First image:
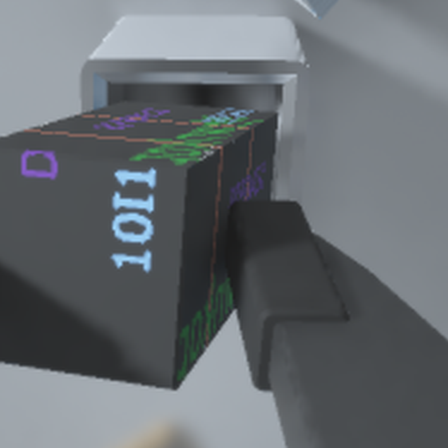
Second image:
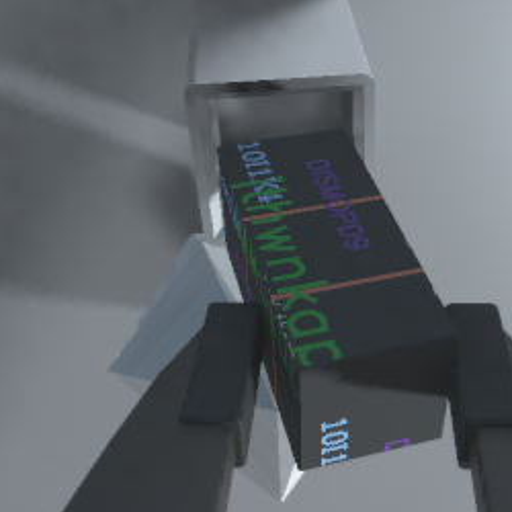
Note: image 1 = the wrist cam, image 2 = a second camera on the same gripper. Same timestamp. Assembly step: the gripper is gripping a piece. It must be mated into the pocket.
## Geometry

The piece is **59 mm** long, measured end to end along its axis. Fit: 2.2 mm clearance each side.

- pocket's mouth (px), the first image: (191, 171)
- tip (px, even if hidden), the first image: (195, 184)
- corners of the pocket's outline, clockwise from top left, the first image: (105, 84), (283, 86), (272, 255), (106, 249)
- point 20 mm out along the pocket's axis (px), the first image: (185, 207)
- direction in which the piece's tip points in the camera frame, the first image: [0.32, -0.28, 0.90]
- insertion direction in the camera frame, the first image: [0.13, -0.41, 0.90]
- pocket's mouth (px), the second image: (285, 165)
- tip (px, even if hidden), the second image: (282, 189)
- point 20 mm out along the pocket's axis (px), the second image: (290, 214)
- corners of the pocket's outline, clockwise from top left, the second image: (206, 104), (354, 94), (356, 220), (222, 230)
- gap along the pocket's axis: 9.0 mm
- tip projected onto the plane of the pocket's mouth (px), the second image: (280, 167)
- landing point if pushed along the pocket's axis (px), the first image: (197, 169)

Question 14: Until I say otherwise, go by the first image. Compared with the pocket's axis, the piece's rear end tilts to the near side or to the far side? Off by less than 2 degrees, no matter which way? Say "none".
near side

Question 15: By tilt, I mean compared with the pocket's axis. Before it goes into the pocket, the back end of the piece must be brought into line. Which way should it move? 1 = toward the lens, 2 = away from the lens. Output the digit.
2

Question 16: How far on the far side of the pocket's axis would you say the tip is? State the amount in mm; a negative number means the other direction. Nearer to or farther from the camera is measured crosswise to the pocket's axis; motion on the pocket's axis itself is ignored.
-0.6

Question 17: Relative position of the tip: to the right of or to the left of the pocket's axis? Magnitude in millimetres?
1.0 mm right

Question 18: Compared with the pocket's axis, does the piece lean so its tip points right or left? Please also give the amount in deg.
12 degrees right

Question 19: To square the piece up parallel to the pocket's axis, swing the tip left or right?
left

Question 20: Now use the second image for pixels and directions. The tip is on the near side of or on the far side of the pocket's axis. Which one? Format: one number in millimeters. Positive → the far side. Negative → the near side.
+0.5

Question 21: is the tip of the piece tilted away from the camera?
no

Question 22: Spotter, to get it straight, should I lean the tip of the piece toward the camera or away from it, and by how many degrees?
Away from the camera, 7°
